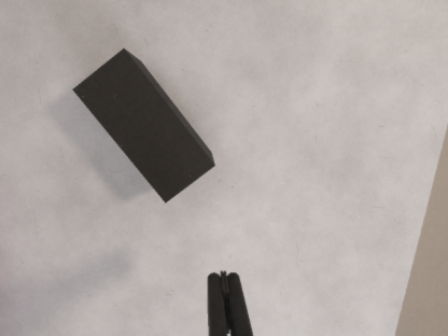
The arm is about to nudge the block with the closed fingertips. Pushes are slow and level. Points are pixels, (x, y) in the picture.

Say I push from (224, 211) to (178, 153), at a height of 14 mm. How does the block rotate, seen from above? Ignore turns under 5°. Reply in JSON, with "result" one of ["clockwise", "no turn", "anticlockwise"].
{"result": "no turn"}
